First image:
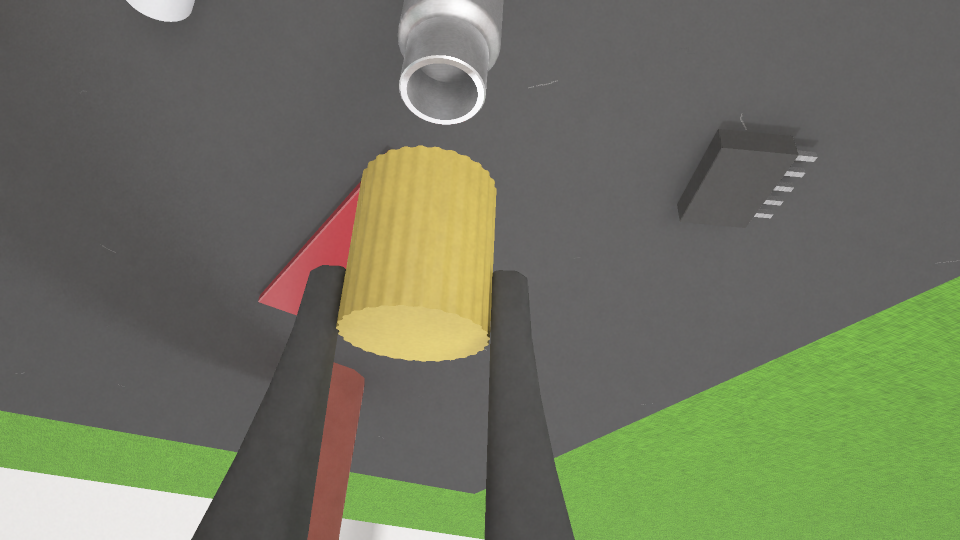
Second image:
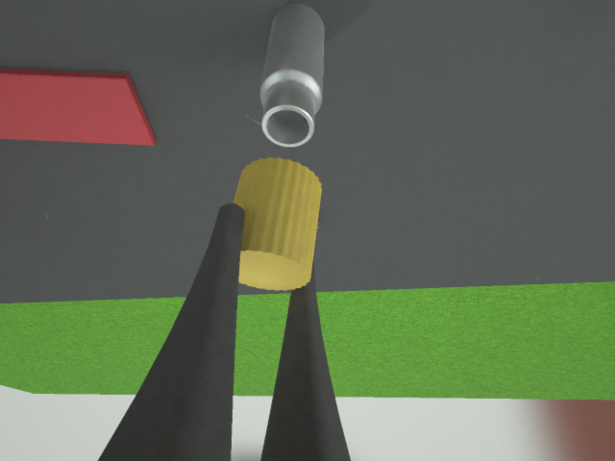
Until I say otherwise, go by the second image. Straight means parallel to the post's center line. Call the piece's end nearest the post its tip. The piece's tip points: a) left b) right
b
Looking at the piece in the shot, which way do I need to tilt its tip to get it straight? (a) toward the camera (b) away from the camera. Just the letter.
b
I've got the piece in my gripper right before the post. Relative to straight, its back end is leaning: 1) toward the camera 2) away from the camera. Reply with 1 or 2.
2
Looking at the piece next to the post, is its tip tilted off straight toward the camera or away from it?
Its tip is tilted off toward the camera.
